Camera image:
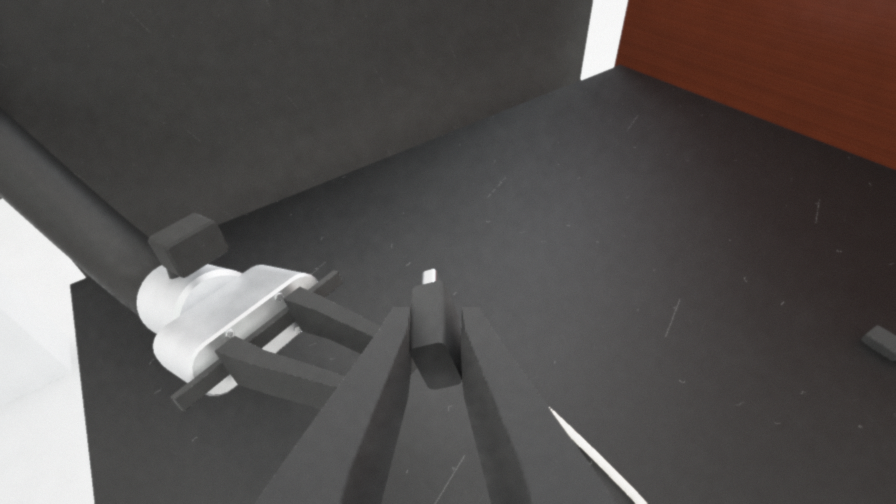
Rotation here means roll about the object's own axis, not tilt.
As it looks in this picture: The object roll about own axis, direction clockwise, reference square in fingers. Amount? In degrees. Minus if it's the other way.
-19
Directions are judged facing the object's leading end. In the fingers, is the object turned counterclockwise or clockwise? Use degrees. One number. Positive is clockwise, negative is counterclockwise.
19
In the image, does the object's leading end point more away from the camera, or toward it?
away
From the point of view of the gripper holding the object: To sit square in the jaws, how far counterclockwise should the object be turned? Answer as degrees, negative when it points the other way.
-19
